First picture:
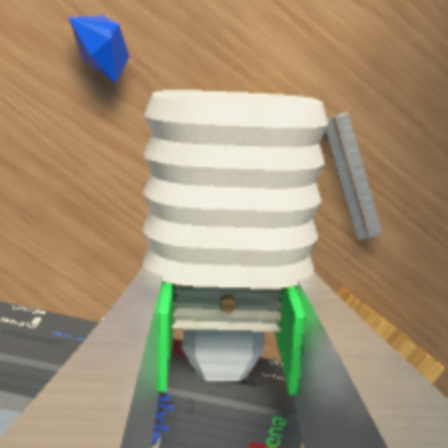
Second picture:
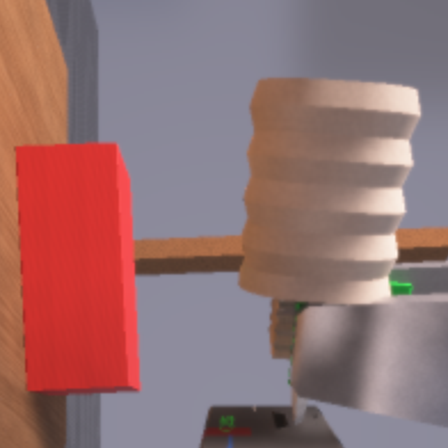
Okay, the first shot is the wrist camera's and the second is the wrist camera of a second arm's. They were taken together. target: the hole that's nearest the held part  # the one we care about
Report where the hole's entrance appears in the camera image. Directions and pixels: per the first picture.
(227, 378)

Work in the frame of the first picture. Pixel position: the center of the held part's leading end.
(222, 378)

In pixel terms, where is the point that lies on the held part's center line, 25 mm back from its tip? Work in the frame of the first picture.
(227, 282)

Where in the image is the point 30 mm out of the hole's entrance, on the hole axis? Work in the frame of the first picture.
(258, 265)

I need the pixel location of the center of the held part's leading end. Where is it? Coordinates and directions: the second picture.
(296, 415)

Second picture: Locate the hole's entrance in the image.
(280, 419)

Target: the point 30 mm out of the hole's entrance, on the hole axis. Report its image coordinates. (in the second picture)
(282, 287)

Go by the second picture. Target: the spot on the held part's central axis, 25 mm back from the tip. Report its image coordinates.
(308, 307)

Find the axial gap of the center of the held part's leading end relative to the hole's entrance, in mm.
1

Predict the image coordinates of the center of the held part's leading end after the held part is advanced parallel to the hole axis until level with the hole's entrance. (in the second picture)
(296, 421)

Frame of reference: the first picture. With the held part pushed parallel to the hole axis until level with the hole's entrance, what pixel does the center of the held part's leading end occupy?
(220, 384)

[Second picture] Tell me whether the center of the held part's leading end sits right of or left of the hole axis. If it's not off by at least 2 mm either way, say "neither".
right

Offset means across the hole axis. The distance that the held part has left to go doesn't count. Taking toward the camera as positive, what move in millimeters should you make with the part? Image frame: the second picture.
-2 mm

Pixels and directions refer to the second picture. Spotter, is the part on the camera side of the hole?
Yes

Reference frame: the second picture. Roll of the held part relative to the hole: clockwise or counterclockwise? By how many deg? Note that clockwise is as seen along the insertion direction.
0 degrees

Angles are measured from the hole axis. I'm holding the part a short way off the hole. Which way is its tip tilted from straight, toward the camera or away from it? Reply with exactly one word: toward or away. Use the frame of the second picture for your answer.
away

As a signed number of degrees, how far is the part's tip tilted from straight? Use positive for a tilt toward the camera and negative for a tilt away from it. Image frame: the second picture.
-11°

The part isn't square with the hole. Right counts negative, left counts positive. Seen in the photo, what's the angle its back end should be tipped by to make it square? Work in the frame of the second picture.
5°

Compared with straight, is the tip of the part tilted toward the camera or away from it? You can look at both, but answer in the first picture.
The tip is tilted 6° away from the camera.

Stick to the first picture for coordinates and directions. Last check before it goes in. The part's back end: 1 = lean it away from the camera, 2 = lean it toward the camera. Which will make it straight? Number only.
1
